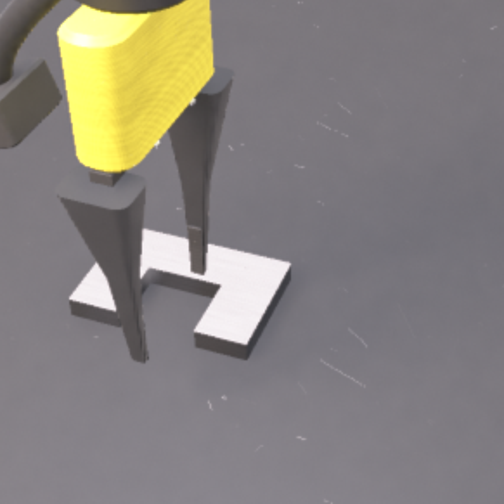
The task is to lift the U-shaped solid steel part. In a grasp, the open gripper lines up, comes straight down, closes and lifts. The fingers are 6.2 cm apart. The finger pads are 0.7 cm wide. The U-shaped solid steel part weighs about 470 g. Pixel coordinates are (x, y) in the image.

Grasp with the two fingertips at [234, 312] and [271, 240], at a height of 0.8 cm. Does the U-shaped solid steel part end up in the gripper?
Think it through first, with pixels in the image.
Way in: a finger hits the U-shaped solid steel part at [227, 308].
Answer: No.
